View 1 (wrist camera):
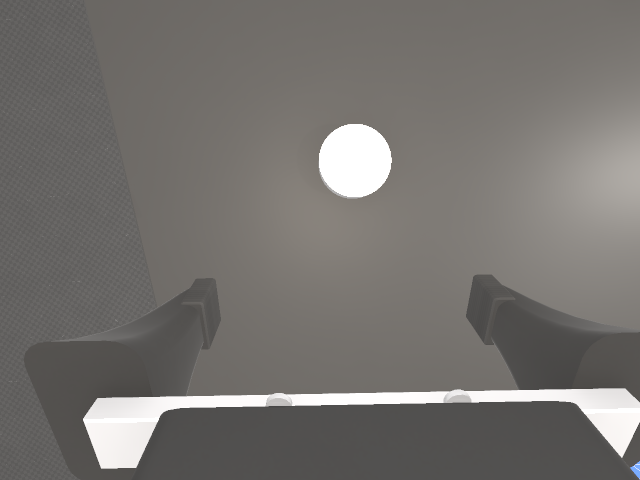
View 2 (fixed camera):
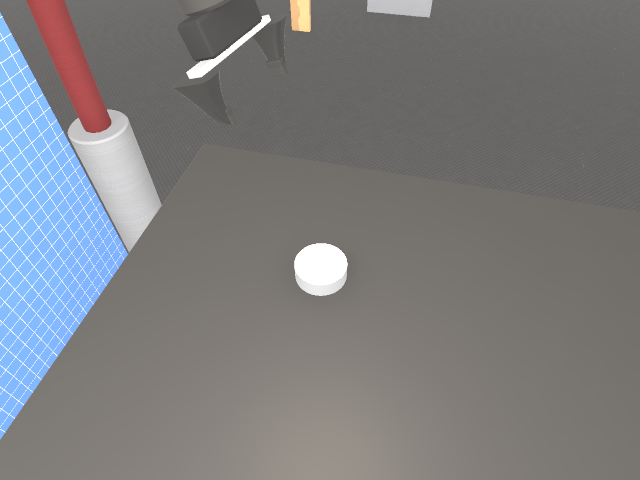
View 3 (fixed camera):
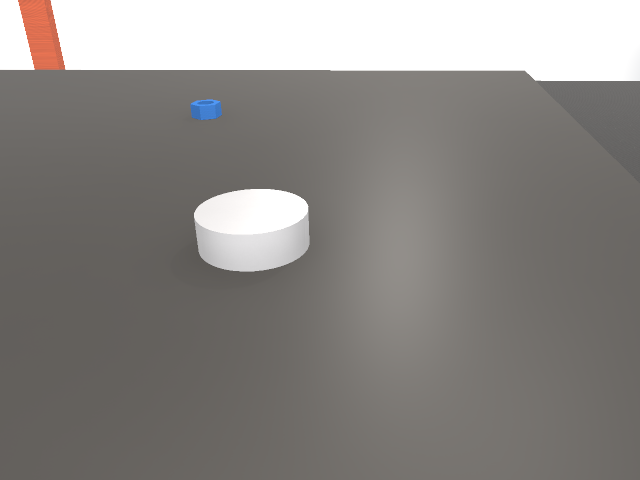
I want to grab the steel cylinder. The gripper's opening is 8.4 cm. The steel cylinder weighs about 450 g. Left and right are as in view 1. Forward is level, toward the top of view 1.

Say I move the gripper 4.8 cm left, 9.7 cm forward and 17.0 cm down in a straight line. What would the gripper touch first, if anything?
Nothing
